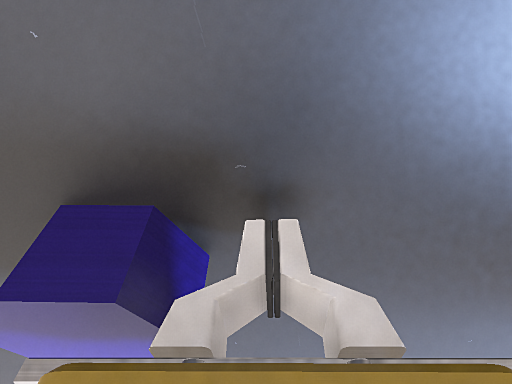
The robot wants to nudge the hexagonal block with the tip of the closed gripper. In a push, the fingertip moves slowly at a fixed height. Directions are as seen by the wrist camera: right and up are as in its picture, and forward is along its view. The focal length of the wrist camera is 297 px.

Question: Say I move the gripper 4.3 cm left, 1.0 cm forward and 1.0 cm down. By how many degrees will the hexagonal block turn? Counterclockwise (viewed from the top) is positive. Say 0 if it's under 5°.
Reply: 0
